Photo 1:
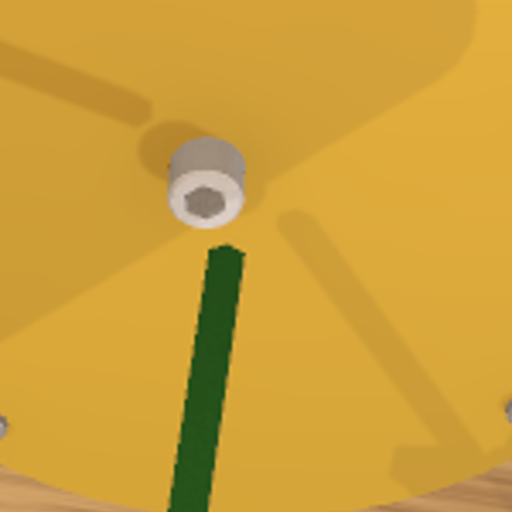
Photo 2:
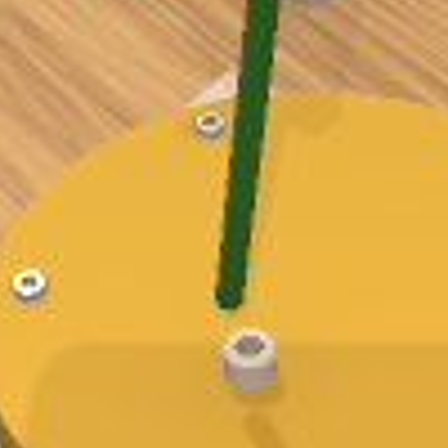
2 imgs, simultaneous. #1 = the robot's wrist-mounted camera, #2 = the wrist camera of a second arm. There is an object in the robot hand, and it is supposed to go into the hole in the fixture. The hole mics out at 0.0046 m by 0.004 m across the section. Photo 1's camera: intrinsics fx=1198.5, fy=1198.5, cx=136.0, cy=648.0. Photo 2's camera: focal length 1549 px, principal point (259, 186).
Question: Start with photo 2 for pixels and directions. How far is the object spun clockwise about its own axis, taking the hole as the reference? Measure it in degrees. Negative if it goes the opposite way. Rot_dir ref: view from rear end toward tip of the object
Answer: 8
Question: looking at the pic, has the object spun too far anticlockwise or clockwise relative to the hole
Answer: clockwise
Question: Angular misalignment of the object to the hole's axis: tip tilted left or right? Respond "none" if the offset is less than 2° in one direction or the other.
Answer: Left
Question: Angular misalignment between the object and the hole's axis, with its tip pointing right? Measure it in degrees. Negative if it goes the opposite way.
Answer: -7
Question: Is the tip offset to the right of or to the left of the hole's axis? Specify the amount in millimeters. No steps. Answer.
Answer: Left, 2.7 mm
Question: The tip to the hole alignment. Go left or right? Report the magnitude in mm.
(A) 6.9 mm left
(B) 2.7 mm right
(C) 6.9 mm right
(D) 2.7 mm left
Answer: B
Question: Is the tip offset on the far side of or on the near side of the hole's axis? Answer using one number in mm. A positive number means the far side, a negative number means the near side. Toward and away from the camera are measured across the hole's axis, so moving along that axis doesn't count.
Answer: 0.8
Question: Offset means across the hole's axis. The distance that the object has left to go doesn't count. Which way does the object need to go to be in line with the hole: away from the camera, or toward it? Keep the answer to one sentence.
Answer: It needs to go toward the camera.
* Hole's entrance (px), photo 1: (205, 202)
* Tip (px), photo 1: (226, 255)
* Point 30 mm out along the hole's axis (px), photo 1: (188, 444)
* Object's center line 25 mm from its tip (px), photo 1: (193, 477)
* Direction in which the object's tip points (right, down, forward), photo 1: [0.15, -0.93, 0.34]
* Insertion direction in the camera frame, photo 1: [0.07, -0.90, 0.43]
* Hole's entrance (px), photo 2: (249, 346)
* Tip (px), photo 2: (228, 302)
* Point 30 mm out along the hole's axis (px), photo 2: (243, 190)
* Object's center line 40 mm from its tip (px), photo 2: (254, 74)
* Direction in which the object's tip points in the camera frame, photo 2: [-0.09, 0.76, 0.64]
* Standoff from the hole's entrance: 8.3 mm
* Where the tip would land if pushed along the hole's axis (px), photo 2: (230, 343)
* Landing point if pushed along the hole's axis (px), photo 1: (230, 194)
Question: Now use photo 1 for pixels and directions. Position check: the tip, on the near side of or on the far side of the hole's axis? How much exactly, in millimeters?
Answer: Near side, 1.3 mm
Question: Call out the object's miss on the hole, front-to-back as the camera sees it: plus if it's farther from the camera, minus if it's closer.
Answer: -1.3 mm
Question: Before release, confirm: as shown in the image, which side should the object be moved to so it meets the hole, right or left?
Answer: Left
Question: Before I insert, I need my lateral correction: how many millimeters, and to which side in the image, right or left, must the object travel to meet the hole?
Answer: 2.5 mm, left
